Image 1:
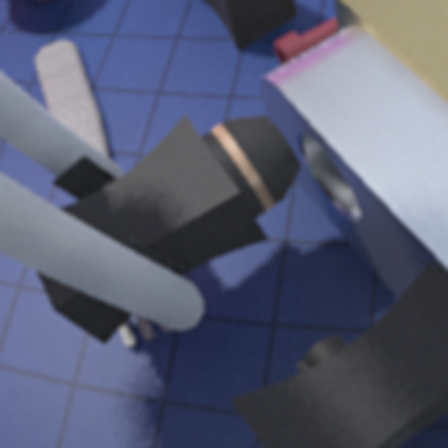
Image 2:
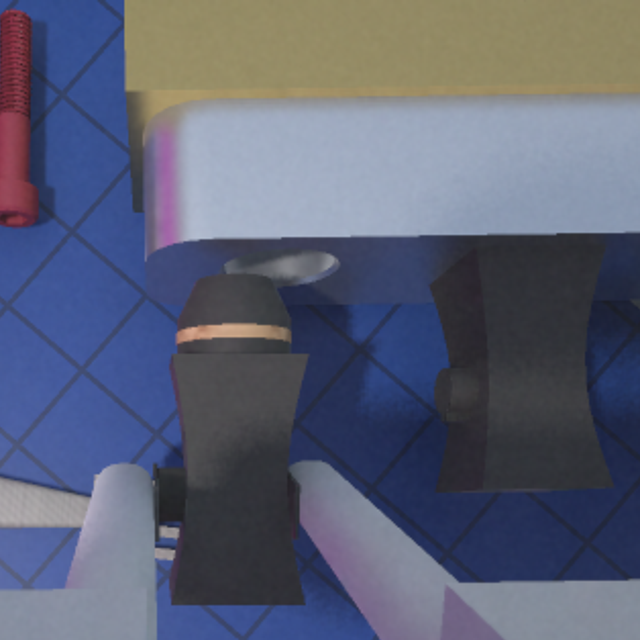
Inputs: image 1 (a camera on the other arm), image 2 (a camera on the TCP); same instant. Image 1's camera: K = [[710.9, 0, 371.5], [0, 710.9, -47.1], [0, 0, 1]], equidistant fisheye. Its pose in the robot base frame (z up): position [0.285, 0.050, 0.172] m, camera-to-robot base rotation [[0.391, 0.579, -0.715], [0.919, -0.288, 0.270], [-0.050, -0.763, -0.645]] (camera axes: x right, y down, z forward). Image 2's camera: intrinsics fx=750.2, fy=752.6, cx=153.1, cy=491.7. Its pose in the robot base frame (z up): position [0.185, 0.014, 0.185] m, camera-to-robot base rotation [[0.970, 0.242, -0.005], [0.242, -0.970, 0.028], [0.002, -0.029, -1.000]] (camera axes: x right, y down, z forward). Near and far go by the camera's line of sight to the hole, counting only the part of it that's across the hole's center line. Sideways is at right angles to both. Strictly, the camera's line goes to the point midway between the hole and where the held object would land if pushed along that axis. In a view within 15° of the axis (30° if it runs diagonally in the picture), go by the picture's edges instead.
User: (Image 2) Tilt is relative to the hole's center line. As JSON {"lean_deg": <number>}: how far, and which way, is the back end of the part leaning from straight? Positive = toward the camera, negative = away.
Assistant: {"lean_deg": -5}

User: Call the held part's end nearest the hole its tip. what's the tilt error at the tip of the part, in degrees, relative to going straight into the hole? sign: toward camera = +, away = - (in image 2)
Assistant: +5°

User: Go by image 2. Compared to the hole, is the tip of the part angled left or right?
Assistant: Right.

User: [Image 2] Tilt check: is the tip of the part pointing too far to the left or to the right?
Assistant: right

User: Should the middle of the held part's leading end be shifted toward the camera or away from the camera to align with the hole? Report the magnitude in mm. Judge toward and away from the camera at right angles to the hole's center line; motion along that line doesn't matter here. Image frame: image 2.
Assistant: 8.5 mm away

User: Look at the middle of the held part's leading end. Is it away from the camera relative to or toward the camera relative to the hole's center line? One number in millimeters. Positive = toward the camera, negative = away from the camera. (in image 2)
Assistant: 8.5
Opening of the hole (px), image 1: [327, 177]
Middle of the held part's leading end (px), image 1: [282, 141]
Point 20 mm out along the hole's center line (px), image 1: [254, 223]
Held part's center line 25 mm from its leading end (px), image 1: [190, 202]
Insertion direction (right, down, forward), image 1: [0.79, -0.43, 0.44]
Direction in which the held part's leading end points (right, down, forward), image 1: [0.79, -0.49, 0.37]
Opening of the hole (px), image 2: [278, 269]
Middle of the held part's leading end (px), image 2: [233, 281]
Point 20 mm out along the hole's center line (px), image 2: [280, 367]
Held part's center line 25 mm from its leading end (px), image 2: [232, 411]
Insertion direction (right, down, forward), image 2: [-0.02, -1.00, 0.03]
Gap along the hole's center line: 4.6 mm
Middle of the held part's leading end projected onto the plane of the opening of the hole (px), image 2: [233, 258]
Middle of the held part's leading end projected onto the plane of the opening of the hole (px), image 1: [299, 131]
